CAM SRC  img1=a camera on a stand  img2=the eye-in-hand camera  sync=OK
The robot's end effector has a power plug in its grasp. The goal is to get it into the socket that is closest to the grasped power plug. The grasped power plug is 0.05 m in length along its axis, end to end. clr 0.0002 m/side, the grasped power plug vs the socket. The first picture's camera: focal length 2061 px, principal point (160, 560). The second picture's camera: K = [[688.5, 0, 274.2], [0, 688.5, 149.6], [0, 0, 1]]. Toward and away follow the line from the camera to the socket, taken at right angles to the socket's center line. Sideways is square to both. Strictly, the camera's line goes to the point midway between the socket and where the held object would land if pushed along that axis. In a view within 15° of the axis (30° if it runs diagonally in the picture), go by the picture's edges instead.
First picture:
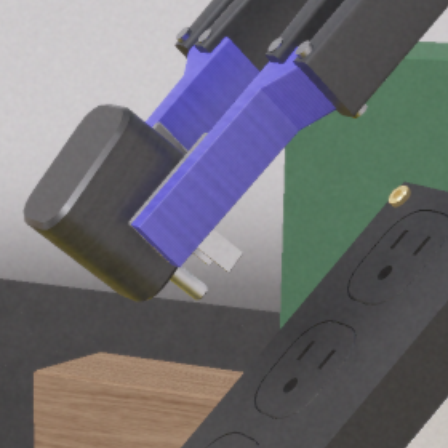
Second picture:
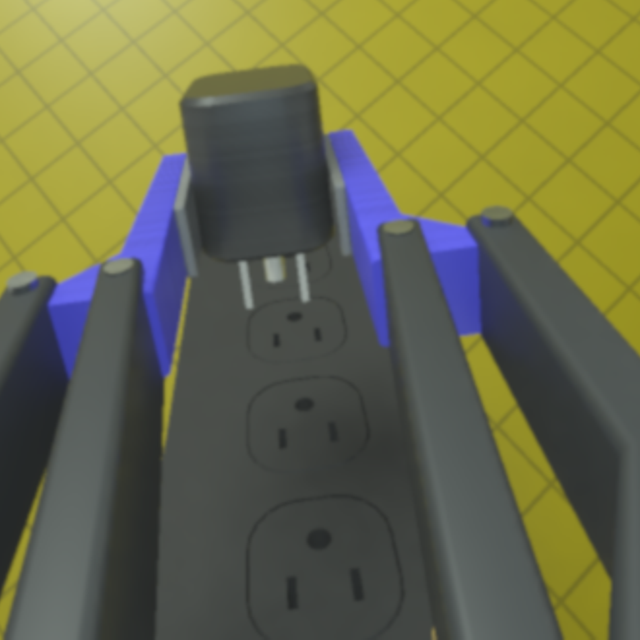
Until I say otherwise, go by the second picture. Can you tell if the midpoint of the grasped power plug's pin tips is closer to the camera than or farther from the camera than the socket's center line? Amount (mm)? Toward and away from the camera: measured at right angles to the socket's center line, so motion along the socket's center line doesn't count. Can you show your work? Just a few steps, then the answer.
The second picture: tip at (277, 289), socket at (306, 420)
The first picture: tip at (214, 275), socket at (304, 369)
Let g be the gap along the axis, d the offset away from the second picture's camera, and s the offset to the right in the second picture
s ≈ -2.1 mm
In the second picture it looks 29.3 mm out along the axis: 0.75 g + 0.67 d + 0.01 s = 29.3
In the first picture it looks -0.9 mm across the axis (down is positive): 0.98 d + 0.22 s = -0.9
Solving: g = 39.5 mm, d = -0.4 mm
Answer: Closer, 0.4 mm
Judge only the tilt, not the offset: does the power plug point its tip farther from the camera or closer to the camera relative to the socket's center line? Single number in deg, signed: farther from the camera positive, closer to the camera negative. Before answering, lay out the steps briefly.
If it were straight, the power plug would be seen about 58° from end-on
It's seen about 64° from end-on
Its rear end leans 64 - 58 = 6° farther from the camera, so its tip points closer to the camera
Answer: -6
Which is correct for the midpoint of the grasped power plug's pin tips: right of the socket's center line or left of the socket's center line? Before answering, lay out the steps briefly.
Tip at (277, 289), socket at (306, 420)
Gap along the axis ≈ 39.7 mm
Pushed straight in, it lands at (298, 422)
Its miss has a component of 8.3 px left
Scale that way ≈ 3.9 px/mm
Offset = 8.3 / 3.9 = 2.1 mm
Answer: Left
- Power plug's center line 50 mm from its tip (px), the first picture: (73, 164)
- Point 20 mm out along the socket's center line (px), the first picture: (257, 322)
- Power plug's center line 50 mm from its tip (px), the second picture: (248, 81)
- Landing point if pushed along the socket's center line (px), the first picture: (308, 369)
